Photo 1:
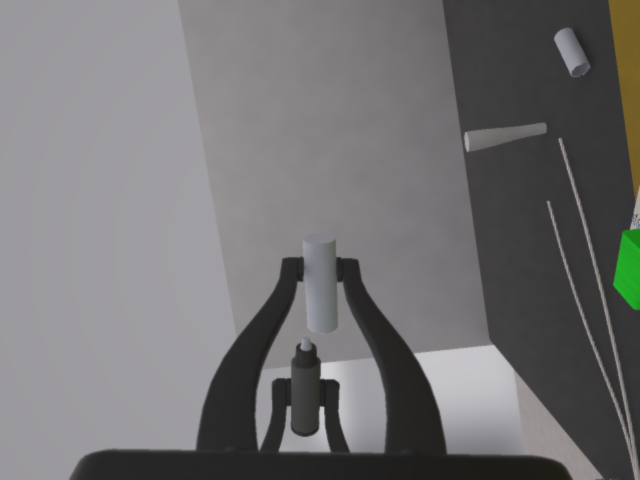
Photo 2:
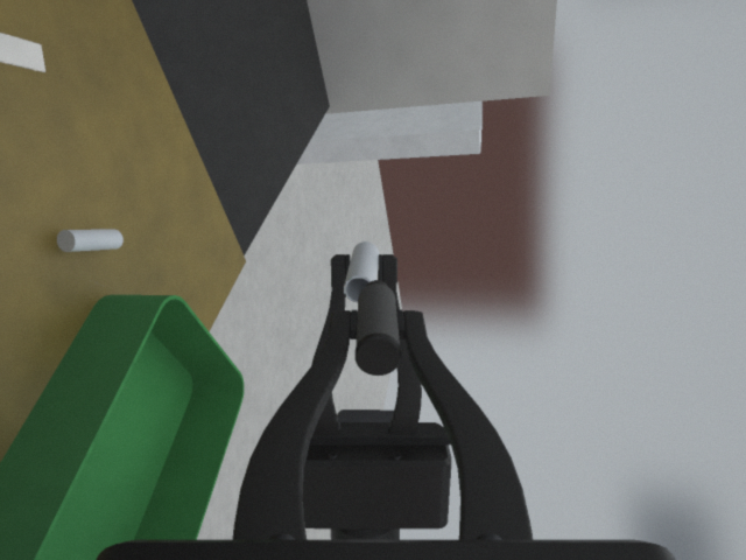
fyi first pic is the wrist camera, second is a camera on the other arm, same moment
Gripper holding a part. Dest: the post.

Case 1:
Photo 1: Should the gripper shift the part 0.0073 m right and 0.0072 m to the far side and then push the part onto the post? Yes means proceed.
No. That move goes the wrong way. Swing the part's tail end 4° right, pivoting on its leading end. Move the part 0.0073 m left and 0.0072 m to the far side. Then slide it straight on.
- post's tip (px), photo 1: x=306, y=338
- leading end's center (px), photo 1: x=322, y=326
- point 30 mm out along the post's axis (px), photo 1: x=307, y=279
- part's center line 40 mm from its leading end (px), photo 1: x=319, y=240
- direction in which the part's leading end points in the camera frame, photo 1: [0.04, 0.94, 0.35]
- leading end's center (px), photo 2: x=359, y=289
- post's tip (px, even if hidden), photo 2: x=376, y=285
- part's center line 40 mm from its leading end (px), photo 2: x=365, y=255
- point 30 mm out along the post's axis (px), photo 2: x=375, y=257
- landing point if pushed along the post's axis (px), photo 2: x=358, y=301
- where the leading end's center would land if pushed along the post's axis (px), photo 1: x=322, y=347
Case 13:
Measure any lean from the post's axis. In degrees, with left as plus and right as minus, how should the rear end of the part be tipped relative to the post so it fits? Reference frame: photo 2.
+4°
